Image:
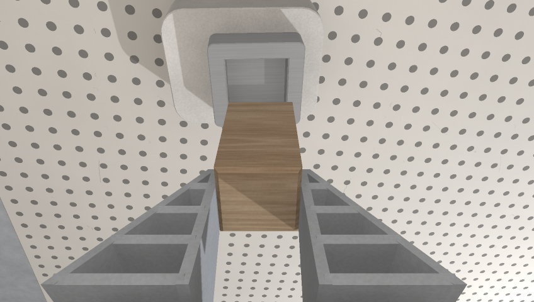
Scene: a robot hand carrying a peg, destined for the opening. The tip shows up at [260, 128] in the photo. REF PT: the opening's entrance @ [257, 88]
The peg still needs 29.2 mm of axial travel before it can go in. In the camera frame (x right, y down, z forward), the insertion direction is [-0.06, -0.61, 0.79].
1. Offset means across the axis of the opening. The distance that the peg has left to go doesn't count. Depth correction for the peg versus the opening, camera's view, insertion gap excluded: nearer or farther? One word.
nearer
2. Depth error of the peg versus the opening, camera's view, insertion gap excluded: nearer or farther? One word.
farther
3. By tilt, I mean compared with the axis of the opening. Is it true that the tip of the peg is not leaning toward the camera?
Yes
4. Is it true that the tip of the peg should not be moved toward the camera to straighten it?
No
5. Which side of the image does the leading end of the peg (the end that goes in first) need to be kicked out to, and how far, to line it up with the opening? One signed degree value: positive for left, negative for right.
3°
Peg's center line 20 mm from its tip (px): [260, 155]
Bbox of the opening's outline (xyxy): [225, 59, 288, 114]
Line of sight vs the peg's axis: 28 degrees
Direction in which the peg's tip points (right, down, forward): [0.00, -0.53, 0.85]
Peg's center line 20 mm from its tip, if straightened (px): [263, 160]
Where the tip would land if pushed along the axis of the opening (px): [258, 93]
